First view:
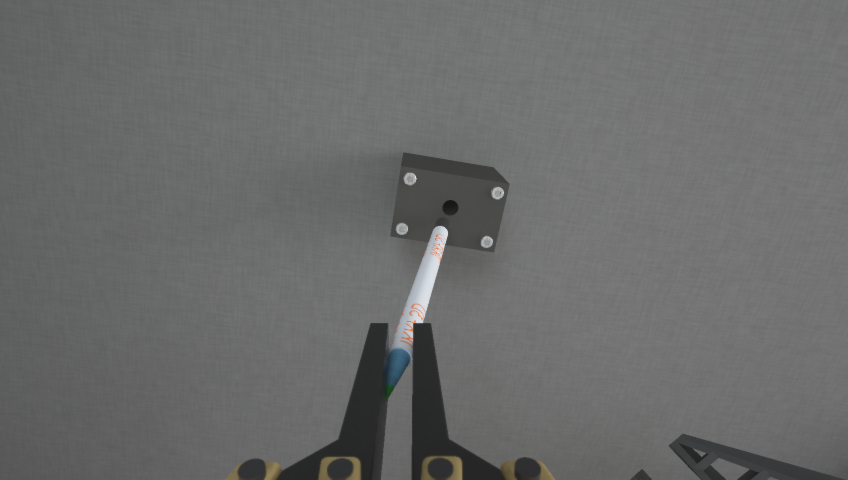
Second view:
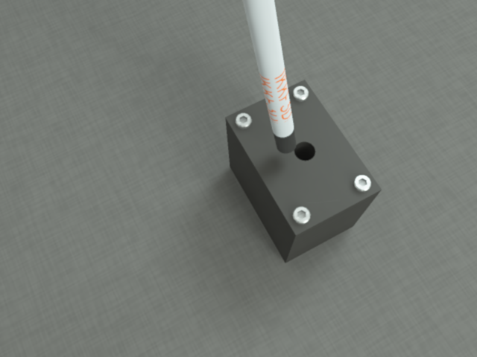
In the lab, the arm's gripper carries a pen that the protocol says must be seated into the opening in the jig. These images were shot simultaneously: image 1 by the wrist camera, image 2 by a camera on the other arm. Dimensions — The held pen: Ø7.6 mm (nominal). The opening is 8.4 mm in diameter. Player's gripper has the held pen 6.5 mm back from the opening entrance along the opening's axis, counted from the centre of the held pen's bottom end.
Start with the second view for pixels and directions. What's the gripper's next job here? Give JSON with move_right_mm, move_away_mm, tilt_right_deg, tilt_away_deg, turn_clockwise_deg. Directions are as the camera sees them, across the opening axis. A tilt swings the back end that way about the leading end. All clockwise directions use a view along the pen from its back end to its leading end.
{"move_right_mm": 7.3, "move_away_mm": 2.8, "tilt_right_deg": 11, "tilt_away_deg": -2, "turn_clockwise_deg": 0}
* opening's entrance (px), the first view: (450, 207)
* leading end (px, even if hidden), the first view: (443, 223)
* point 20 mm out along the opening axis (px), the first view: (453, 218)
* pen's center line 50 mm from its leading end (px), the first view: (429, 267)
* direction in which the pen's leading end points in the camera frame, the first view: [0.16, -0.39, 0.91]
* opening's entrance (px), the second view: (304, 151)
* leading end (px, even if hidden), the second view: (286, 146)
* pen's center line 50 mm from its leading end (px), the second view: (269, 57)
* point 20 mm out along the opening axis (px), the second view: (311, 126)
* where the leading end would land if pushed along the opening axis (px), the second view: (285, 153)
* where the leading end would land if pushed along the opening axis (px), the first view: (442, 220)
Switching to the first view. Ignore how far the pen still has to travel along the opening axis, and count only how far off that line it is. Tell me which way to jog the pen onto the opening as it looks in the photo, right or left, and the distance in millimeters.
Right, 5.5 millimeters
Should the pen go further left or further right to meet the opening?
right
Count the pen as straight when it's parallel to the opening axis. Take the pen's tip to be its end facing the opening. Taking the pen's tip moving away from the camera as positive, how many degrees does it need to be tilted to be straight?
2°
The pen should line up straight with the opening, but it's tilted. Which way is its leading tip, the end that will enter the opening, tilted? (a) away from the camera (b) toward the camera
b
